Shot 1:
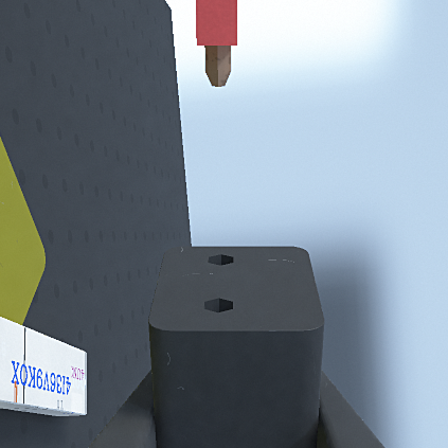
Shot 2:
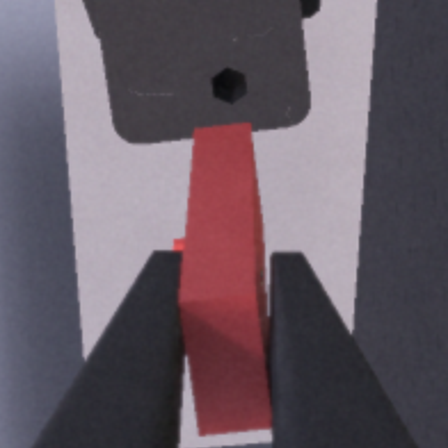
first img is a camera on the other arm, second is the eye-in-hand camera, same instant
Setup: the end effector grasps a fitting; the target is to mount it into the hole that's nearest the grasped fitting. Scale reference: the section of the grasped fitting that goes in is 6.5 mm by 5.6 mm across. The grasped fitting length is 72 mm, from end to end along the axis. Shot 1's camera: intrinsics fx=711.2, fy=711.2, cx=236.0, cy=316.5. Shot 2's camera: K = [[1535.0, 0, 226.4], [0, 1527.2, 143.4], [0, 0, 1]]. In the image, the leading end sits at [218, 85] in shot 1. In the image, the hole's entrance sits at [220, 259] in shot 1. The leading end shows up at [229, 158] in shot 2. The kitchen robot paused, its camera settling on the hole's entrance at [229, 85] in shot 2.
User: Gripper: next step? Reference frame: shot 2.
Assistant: It's lined up and straight, so guide it straight in.
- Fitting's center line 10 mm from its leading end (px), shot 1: [217, 37]
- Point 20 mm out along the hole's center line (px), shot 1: [220, 180]
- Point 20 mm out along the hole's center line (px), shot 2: [229, 118]
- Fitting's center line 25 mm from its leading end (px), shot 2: [228, 215]
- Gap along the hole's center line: 41.4 mm
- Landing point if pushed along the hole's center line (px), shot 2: [230, 86]
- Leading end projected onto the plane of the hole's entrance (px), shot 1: [220, 259]

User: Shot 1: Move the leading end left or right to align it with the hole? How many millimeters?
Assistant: 0.2 mm right
